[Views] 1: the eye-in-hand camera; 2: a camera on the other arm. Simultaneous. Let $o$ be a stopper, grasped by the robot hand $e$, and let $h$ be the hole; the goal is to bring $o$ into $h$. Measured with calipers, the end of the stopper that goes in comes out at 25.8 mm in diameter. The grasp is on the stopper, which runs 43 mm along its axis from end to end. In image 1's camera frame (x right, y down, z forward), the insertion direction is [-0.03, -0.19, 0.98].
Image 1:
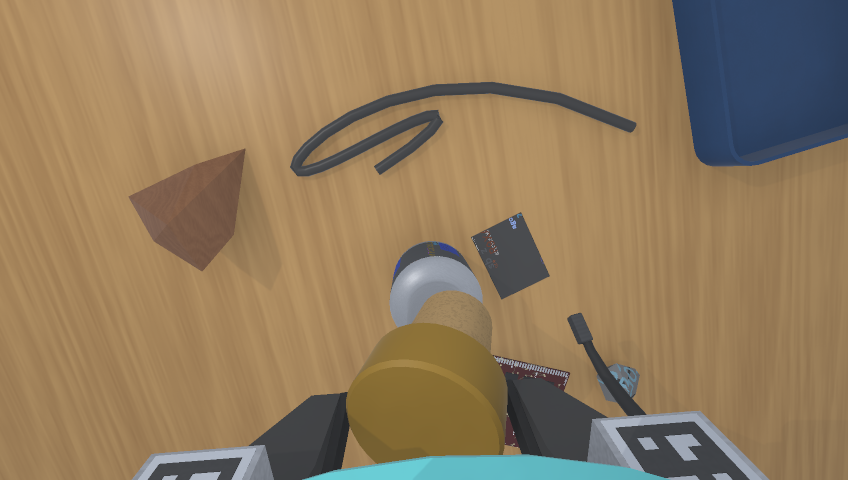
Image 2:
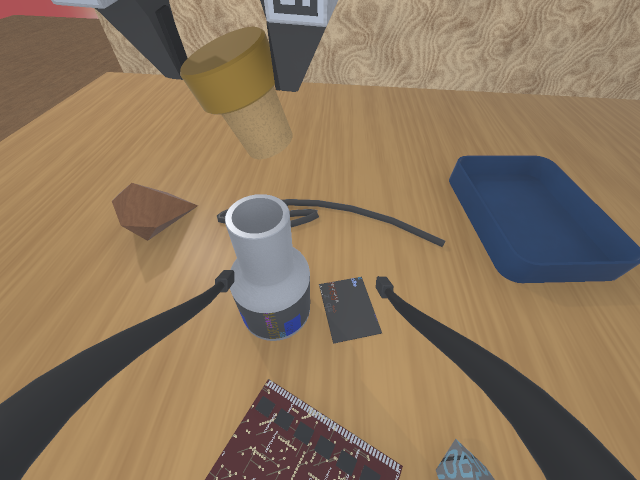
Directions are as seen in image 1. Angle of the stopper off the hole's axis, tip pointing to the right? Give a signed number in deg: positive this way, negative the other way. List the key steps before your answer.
Tip at (455, 323)
30 mm back along its center line: (433, 389)
If it were straight, that would be at (469, 375)
The difference has a component of 38.7 px to the left
At about 4.05 px/mm, that's 38.7 / 4.05 = 9.6 mm
Its back end leans asin(9.6 / 30) = 19° that way, so its tip points to the right
Final answer: 19

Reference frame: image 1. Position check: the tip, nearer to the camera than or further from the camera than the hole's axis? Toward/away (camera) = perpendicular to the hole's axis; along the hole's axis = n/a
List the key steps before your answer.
Image 1: tip at (455, 323), hole at (445, 350)
Image 2: tip at (270, 142), hole at (257, 214)
Let g be the gap along the axis, d the offset away from image 1's camera, and s the offset to the right in image 1
s ≈ 5.8 mm
In image 1 it looks -7.9 mm out along the axis: 0.48 g + 0.88 d - 0.03 s = -7.9
In image 2 it looks 33.8 mm out along the axis: 0.73 g - 0.65 d - 0.22 s = 33.8
Solving: g = 27.1 mm, d = -23.6 mm
Final answer: nearer

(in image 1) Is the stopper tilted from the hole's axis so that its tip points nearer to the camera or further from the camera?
nearer
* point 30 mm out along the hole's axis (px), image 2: (247, 165)
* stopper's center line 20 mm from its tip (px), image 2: (250, 105)
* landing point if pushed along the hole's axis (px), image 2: (275, 185)
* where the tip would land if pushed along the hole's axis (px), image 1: (447, 294)

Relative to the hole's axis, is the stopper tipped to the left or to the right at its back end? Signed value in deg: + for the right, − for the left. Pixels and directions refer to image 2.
-19

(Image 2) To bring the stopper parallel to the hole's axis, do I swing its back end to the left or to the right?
right

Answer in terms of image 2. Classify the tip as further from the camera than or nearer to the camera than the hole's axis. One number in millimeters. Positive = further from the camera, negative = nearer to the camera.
21.4

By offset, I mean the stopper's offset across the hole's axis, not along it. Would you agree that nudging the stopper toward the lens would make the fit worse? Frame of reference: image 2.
No

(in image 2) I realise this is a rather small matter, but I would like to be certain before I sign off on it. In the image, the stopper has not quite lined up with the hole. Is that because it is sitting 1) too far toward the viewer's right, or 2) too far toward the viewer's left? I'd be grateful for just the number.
1

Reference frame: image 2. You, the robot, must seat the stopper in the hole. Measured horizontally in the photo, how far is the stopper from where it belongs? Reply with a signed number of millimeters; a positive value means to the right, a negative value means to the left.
+11.9 mm
